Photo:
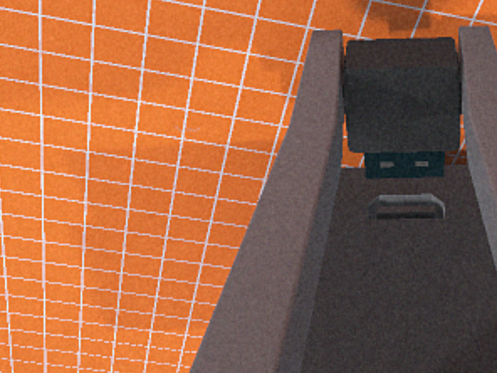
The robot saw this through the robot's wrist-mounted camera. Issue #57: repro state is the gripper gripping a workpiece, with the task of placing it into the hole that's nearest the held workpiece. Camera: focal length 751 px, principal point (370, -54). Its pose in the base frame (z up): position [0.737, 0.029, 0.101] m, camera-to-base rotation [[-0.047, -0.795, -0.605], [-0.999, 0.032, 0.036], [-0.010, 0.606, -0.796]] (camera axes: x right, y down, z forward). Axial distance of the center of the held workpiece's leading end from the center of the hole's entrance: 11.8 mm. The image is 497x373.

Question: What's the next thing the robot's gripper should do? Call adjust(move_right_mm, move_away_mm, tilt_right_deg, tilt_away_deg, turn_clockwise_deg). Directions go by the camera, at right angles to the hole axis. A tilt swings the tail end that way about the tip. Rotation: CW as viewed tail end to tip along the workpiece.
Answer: adjust(0.0, 0.0, 0, 0, 0)

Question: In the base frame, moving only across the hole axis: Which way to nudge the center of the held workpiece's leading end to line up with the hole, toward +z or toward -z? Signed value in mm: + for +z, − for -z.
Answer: 0.0

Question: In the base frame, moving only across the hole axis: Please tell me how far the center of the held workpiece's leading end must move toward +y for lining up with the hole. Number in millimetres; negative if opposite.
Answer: 0.0

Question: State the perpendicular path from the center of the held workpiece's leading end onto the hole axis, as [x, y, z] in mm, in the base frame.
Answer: [0.0, 0.0, 0.0]

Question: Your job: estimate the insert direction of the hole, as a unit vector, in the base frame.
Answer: [-1.00, 0.00, 0.00]

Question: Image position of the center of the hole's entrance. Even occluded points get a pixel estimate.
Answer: (405, 206)

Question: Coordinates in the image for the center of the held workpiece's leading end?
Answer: (404, 168)

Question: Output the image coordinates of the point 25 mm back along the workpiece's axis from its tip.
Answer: (401, 72)

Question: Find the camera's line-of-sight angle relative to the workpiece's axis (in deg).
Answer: 36 degrees

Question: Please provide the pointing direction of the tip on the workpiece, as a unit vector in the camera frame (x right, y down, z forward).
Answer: [0.05, 0.80, 0.60]

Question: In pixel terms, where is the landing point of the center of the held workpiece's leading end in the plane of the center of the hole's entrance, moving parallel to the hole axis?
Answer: (405, 206)
